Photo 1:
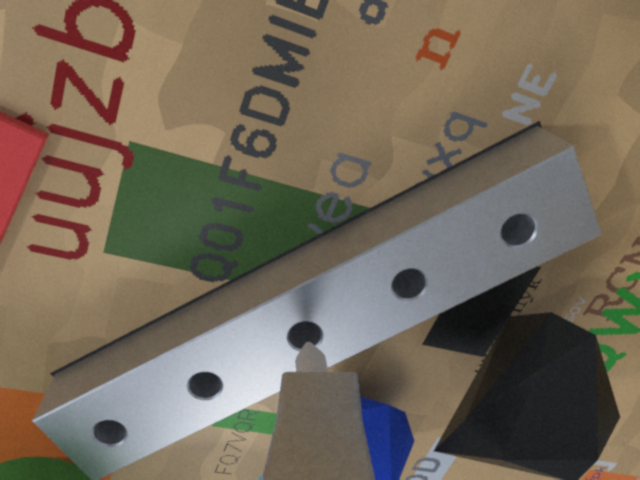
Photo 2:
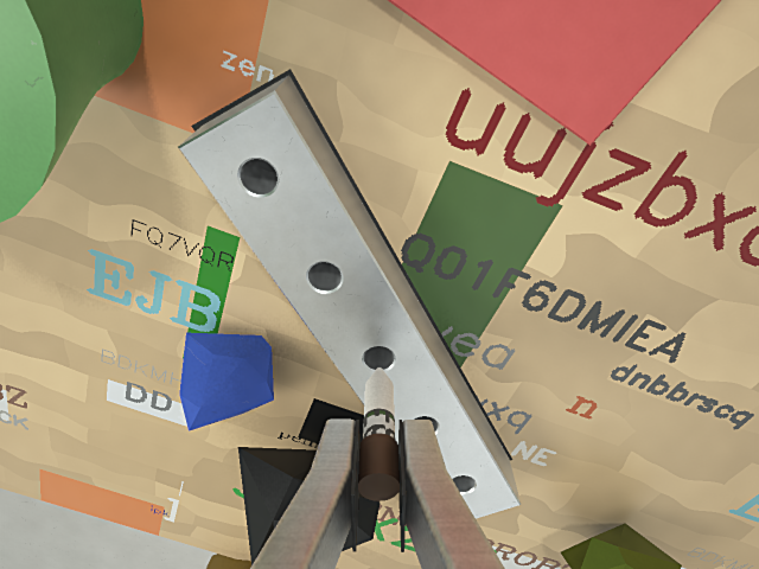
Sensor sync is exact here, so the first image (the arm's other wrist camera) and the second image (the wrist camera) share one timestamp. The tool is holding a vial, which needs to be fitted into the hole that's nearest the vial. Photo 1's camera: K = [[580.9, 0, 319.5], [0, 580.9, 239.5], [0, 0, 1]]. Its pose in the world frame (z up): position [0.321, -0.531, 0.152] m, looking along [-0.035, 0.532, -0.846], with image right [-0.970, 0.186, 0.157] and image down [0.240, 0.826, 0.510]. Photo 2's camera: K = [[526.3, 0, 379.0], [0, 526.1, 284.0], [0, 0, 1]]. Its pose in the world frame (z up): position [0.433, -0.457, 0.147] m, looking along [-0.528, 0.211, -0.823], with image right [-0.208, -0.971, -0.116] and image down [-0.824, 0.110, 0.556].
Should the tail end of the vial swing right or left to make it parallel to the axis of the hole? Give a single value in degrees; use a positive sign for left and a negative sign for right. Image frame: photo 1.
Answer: 0
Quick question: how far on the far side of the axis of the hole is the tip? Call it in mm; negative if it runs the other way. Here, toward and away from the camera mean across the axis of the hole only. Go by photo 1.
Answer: 0
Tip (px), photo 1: (308, 344)
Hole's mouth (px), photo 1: (305, 336)
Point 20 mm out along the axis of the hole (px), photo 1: (311, 380)
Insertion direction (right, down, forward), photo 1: [-0.10, -0.42, 0.90]
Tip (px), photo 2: (379, 370)
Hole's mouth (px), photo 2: (378, 359)
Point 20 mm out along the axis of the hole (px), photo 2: (378, 404)
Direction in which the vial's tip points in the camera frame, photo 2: [0.00, -0.51, 0.86]
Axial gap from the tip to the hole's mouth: 4 mm
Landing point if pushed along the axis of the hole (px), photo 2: (379, 360)
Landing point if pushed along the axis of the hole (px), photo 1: (307, 335)
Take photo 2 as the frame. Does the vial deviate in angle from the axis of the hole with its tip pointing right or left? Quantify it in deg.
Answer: 0°
